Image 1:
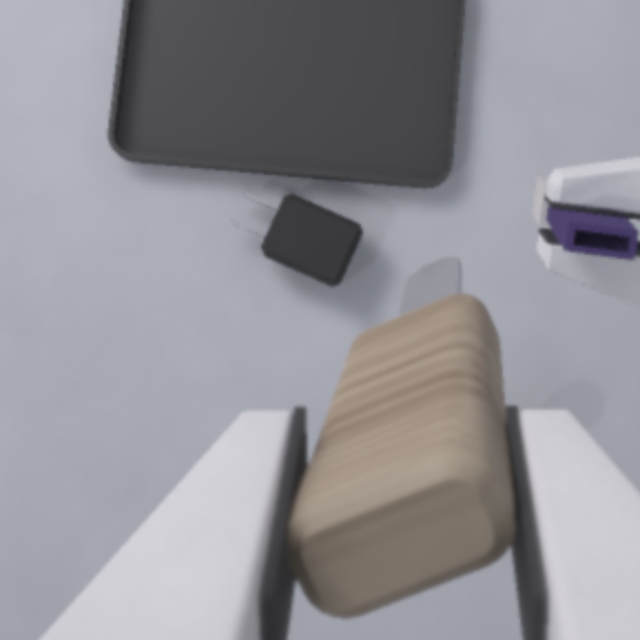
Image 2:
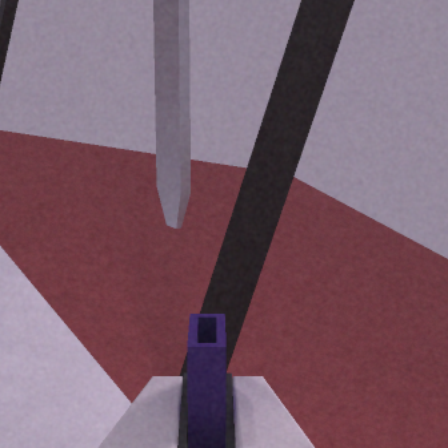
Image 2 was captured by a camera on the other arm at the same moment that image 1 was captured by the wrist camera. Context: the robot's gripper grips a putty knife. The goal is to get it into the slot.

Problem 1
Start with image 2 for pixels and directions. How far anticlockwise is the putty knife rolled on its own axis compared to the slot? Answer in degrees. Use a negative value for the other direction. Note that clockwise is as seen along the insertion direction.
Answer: 31.7

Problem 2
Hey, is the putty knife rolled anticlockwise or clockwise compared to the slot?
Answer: Anticlockwise

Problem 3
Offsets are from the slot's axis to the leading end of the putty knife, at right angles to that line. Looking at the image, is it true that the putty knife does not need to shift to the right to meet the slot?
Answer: No

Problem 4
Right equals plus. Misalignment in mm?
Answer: -6.0 mm

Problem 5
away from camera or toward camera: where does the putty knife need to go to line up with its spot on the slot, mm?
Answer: toward camera, 33.2 mm

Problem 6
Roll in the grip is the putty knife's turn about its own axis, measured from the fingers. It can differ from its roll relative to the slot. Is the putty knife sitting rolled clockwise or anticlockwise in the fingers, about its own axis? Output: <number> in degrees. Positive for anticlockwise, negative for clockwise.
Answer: 23.5
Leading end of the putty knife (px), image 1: (436, 263)
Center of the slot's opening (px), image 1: (601, 241)
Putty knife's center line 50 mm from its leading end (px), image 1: (426, 333)
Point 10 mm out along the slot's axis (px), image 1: (609, 251)
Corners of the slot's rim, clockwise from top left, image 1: (575, 229), (630, 237), (628, 252), (572, 245)
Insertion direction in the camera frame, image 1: [0.00, -0.15, 0.99]
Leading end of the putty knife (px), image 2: (173, 226)
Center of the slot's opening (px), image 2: (207, 329)
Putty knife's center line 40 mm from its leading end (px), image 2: (171, 30)
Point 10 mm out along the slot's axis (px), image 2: (206, 273)
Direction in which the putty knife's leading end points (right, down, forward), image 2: [0.00, 0.98, 0.21]
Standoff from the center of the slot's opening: 9.4 mm
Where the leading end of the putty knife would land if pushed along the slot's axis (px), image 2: (174, 268)
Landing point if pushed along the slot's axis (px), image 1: (435, 253)
